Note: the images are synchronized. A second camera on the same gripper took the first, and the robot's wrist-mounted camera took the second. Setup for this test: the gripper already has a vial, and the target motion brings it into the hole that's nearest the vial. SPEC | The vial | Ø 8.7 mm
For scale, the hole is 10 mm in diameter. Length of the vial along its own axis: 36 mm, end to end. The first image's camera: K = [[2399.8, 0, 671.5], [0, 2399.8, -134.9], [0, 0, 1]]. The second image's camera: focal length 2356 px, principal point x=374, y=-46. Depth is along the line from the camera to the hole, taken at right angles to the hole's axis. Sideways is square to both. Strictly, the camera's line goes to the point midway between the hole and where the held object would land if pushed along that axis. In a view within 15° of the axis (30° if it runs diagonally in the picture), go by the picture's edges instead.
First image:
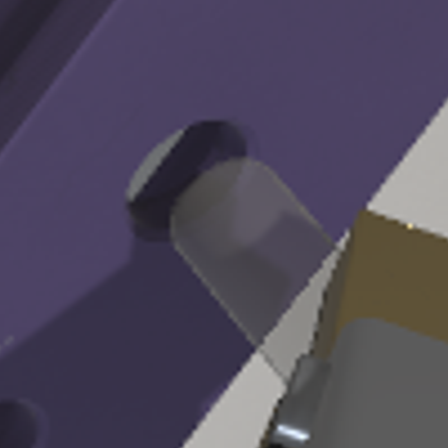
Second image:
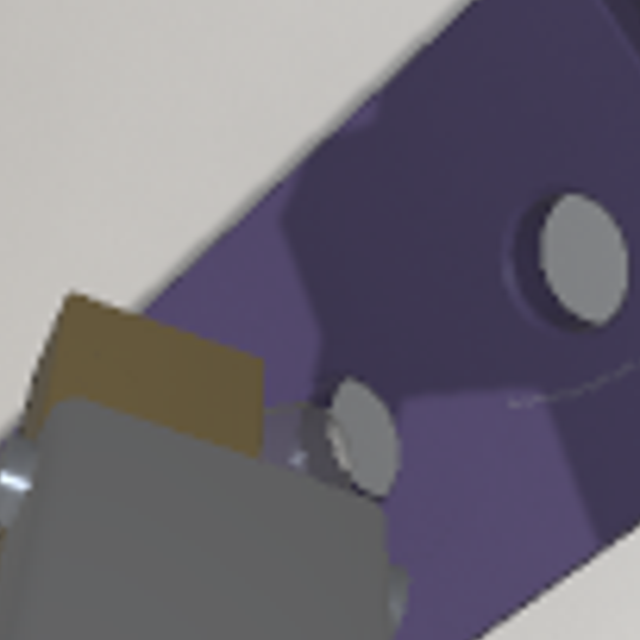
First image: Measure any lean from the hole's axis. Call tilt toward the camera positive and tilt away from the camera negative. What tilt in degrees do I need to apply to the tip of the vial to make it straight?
-5.2°

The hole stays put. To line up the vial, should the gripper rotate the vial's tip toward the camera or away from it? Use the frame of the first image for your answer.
Rotate the tip 5.2° away from the camera.

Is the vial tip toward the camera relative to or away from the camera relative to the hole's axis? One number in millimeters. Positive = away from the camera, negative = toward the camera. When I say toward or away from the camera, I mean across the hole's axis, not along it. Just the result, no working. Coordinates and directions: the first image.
-0.4

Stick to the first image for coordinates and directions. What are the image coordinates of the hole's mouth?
x=192, y=180

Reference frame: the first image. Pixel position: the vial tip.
x=216, y=199

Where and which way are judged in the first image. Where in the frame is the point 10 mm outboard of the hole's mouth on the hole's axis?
x=264, y=265

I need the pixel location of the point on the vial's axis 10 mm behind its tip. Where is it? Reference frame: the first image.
x=293, y=292

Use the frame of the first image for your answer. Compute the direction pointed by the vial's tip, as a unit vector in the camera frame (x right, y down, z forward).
[-0.64, -0.58, 0.50]

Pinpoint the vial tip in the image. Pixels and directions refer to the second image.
x=314, y=458

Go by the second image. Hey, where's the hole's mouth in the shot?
x=342, y=444

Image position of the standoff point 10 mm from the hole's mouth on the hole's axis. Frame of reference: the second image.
x=256, y=472

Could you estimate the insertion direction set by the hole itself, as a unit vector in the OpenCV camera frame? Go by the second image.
[0.63, -0.04, 0.78]

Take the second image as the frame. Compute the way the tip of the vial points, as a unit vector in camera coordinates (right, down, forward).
[0.64, 0.05, 0.77]

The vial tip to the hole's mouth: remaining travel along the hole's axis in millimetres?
3.1 mm

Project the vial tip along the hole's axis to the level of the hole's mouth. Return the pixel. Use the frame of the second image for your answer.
x=339, y=450

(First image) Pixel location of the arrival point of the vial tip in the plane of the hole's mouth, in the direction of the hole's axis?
x=195, y=174
